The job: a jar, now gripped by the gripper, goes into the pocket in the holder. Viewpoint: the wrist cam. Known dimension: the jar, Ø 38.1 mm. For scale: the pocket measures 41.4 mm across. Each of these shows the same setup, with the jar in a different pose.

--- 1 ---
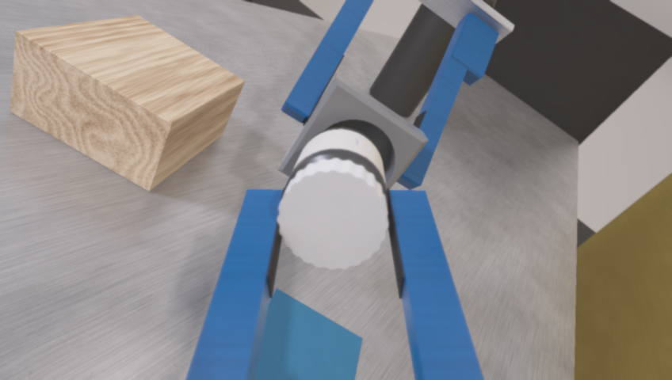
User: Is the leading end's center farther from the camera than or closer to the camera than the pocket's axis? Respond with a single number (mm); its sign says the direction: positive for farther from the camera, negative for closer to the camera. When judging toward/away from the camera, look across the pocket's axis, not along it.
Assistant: -1.3
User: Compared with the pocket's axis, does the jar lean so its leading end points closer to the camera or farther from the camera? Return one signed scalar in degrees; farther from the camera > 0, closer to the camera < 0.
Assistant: 2
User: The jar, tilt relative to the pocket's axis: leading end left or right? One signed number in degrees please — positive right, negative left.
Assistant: 2
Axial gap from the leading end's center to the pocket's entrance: 12.0 mm

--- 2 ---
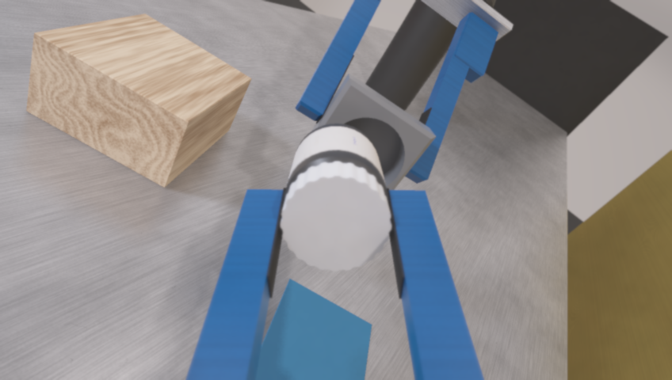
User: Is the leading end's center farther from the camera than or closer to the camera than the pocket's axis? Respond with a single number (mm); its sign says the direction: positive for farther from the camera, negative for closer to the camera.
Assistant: -6.8
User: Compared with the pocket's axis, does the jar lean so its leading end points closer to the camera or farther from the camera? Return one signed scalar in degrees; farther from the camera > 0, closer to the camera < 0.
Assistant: -1
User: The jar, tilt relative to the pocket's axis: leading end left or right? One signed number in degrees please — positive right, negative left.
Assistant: 0
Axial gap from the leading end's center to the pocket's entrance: 22.4 mm

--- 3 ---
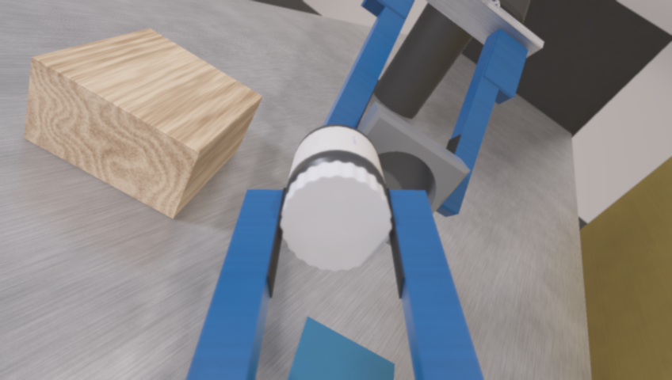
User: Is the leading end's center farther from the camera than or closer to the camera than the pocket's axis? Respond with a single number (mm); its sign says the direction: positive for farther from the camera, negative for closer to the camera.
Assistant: -19.6
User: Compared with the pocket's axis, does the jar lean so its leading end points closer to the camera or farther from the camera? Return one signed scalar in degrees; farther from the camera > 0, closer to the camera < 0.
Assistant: 0
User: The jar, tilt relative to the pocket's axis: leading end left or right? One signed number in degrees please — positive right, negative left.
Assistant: 0
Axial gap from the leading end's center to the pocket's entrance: 0.2 mm

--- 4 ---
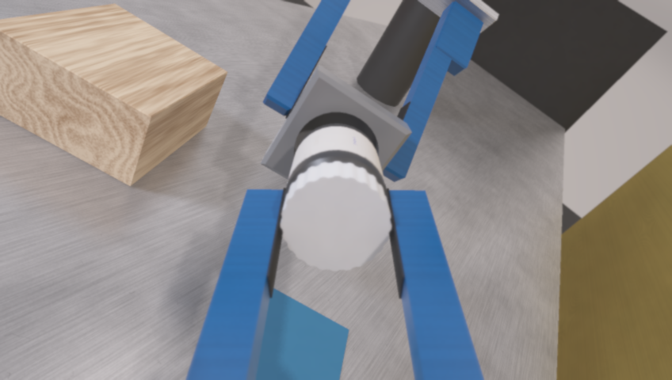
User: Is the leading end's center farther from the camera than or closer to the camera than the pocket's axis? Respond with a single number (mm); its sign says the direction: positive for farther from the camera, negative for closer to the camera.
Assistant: 0.0
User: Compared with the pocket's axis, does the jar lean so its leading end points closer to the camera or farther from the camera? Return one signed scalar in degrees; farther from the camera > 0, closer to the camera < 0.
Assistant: 0
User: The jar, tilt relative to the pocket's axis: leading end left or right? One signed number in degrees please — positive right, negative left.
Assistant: 0
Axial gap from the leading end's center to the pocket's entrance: 11.6 mm

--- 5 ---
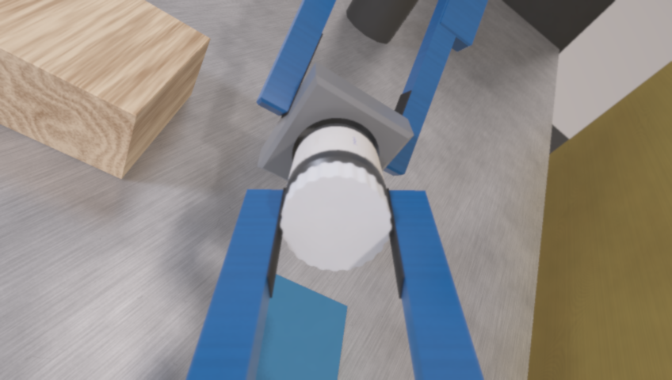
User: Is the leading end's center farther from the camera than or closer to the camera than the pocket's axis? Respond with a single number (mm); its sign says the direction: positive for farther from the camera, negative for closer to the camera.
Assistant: -0.9
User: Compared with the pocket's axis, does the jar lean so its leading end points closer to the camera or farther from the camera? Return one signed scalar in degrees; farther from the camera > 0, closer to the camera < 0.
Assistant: 12
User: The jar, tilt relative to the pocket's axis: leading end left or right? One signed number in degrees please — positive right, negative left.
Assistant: 1
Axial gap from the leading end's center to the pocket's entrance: 5.9 mm

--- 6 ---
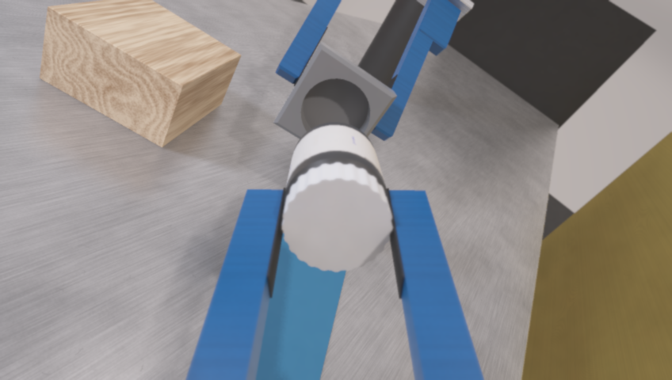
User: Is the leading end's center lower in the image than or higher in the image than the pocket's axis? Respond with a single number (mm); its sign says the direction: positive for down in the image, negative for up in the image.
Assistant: 6.2
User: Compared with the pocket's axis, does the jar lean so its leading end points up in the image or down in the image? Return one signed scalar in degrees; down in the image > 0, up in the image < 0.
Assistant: -2
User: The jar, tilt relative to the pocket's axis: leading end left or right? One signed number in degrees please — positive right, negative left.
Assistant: -1
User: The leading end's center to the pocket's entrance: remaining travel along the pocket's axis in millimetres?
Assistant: Can't tell exactly when looking along the axis: probably 47 to 71 mm. A side view would settle it.

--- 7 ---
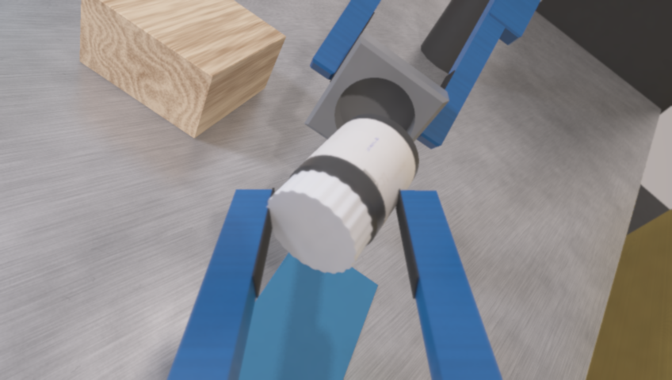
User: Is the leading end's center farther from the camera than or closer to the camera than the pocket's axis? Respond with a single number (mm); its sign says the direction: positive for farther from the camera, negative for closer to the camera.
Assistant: 1.8
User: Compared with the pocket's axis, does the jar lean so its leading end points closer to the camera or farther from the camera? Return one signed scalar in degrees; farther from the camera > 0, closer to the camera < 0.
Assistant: -12
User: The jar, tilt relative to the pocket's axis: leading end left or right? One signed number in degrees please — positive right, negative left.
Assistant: 18
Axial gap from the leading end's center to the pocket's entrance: 35.0 mm

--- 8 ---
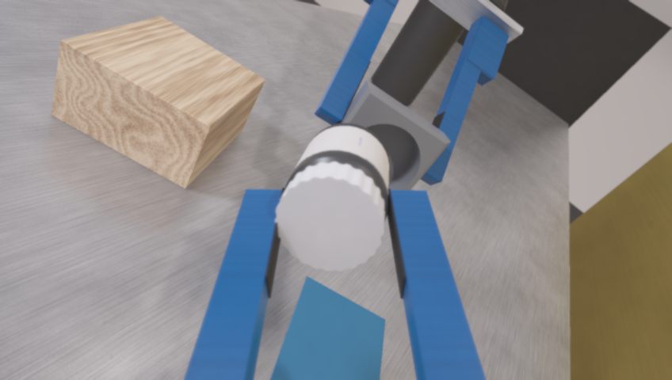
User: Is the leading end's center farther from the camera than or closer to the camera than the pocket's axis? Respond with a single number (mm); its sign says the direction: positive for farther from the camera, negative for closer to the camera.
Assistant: -14.7
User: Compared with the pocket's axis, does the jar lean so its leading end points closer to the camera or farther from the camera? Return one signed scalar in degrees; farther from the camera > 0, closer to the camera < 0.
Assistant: 2
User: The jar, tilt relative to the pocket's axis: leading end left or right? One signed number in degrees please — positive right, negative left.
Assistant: 7
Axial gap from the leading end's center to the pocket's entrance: 28.9 mm
